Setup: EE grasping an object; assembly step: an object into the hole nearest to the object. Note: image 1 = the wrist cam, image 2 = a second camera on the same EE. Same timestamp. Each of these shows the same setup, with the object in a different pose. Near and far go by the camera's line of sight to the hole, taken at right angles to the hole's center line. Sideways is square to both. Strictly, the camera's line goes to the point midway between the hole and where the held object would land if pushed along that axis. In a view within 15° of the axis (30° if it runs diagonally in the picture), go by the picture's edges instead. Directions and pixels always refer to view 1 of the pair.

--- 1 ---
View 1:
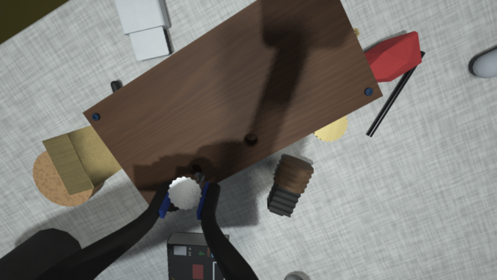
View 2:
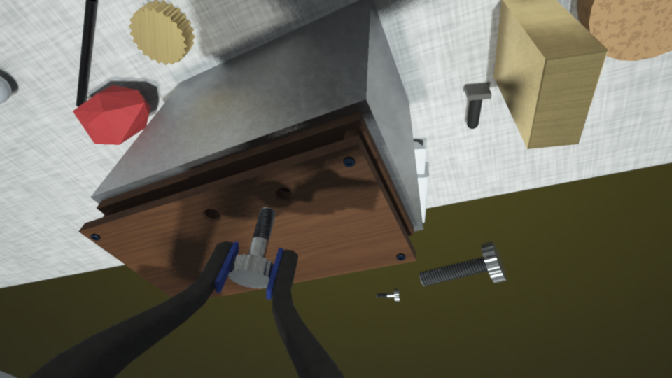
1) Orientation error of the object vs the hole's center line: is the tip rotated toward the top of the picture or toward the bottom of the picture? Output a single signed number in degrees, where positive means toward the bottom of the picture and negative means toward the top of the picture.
8

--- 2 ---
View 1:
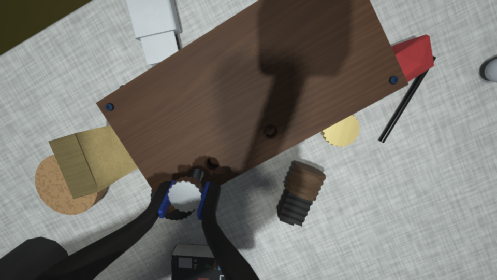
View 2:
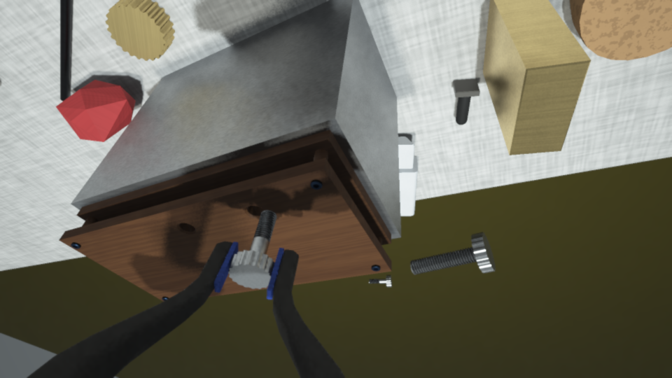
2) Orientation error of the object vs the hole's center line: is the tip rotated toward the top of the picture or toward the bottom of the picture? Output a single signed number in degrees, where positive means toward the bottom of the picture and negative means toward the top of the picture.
-4

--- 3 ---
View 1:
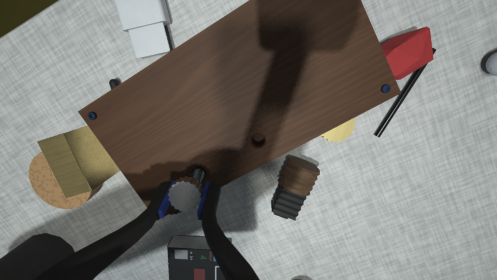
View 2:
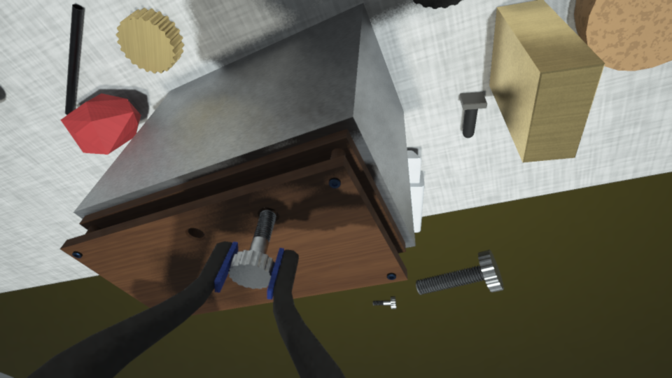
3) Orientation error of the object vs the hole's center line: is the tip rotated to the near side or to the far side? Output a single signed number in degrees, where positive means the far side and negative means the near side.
0
